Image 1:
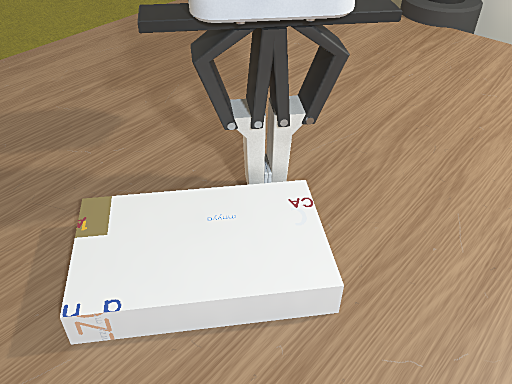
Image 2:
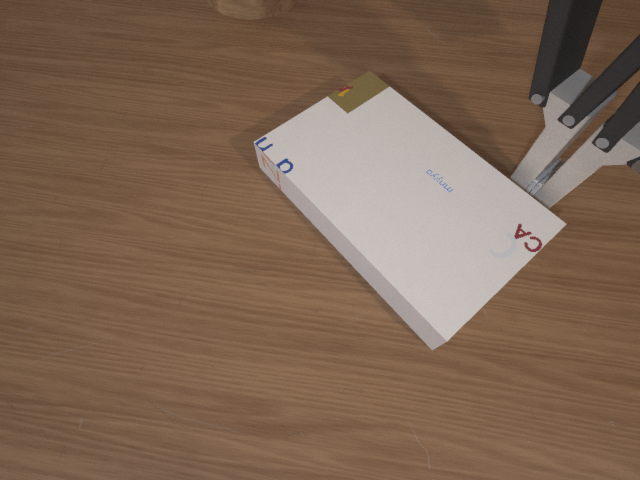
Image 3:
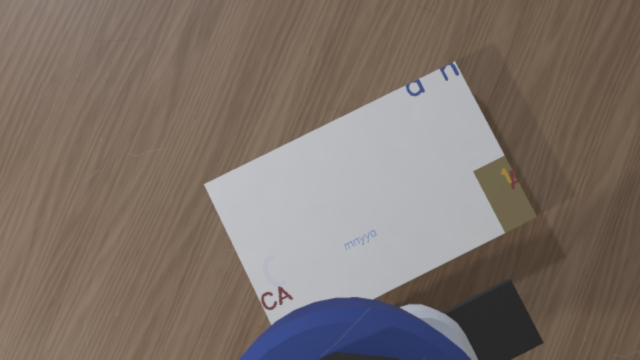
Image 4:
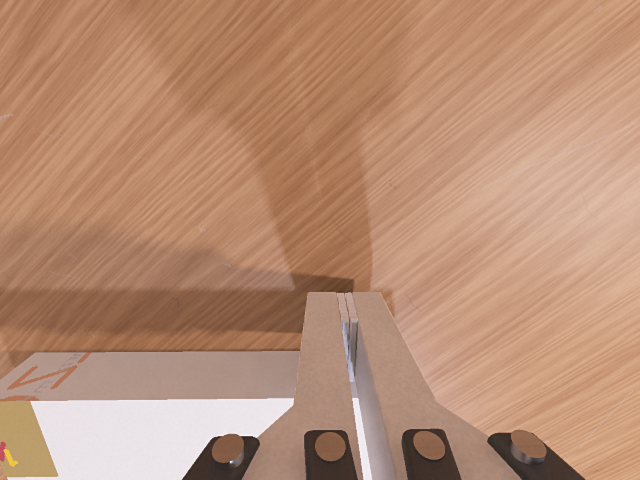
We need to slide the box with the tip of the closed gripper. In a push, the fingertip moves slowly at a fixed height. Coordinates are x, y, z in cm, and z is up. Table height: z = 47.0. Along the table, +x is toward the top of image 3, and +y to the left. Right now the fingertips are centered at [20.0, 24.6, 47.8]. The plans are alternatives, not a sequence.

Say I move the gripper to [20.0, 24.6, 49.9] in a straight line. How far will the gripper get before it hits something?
All the way

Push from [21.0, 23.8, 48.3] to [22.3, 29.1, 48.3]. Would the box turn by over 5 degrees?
Yes

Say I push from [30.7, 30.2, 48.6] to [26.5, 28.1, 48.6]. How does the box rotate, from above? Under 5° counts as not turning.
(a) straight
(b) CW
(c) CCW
c

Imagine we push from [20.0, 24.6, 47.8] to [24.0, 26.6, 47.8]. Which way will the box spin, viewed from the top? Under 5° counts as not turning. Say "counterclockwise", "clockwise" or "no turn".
clockwise

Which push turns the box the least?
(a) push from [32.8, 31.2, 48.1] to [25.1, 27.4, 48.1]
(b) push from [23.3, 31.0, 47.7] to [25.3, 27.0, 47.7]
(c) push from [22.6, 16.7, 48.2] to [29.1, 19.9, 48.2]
(b)

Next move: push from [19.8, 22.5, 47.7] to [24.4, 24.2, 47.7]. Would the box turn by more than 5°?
Yes

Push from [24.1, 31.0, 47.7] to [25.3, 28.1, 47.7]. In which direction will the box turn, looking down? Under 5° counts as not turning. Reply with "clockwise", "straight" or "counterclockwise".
straight

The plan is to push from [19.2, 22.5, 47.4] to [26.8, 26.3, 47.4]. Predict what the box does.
It slides, and turns clockwise by about 30° (seen from above).

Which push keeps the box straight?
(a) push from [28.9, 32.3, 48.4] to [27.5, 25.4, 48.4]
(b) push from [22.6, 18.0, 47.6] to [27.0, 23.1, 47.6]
(b)

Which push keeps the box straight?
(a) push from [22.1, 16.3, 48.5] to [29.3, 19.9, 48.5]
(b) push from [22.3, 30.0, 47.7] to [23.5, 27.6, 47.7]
(b)
